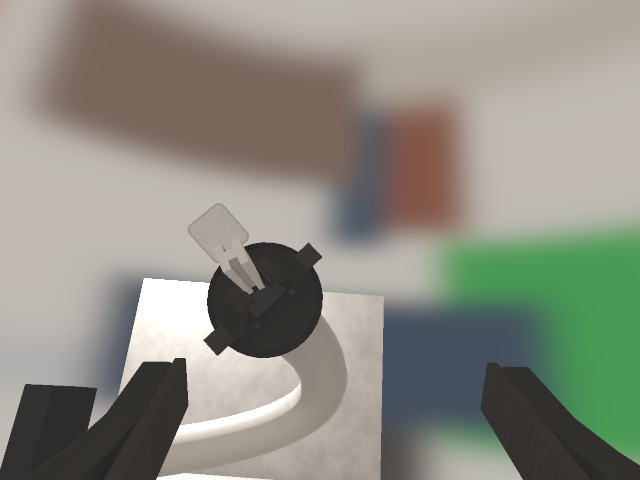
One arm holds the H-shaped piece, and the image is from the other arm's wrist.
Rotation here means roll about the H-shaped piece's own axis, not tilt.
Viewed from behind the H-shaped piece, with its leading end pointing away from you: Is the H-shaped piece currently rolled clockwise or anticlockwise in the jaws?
anticlockwise
